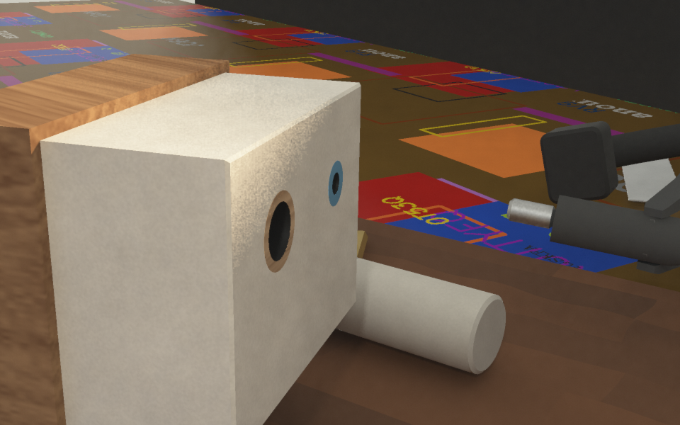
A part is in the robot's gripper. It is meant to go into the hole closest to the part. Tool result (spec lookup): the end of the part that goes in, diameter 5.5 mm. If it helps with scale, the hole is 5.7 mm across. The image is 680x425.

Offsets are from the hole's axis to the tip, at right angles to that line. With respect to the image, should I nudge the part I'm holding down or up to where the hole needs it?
up
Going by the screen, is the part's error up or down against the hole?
The error is down on the screen.
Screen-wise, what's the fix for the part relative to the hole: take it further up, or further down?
Take it further up on the screen.
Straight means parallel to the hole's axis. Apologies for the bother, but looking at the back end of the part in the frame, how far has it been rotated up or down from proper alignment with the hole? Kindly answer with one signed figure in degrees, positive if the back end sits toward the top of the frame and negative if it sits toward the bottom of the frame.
-5.1°
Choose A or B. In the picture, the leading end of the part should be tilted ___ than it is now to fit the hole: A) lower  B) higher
A
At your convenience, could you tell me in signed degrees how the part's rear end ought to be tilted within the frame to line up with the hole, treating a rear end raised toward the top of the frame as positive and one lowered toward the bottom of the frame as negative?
+5.1°
